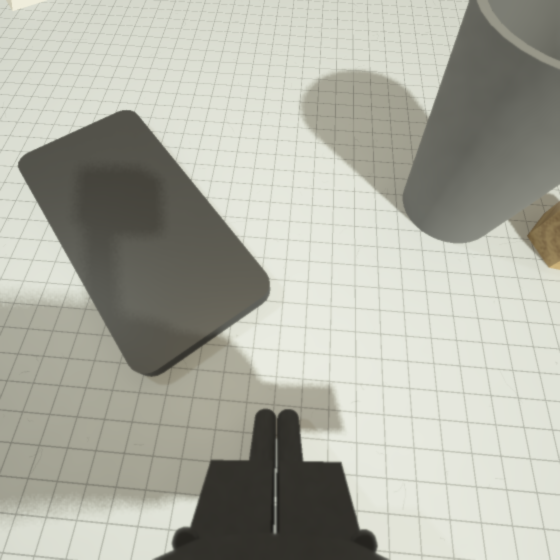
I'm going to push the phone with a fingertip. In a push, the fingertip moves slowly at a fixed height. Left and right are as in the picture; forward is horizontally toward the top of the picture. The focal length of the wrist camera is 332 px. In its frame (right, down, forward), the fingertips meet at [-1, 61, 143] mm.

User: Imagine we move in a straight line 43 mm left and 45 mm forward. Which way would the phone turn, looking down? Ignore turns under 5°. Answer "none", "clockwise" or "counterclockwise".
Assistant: none
